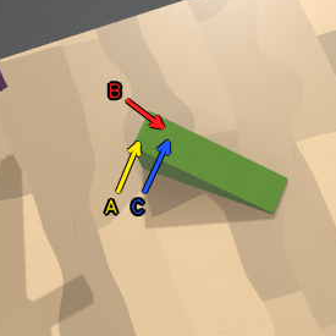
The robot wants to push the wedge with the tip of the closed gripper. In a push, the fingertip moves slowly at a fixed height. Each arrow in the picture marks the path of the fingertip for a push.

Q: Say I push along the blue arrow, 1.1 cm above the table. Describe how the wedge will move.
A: It slides, and turns clockwise by about 30° (seen from above).
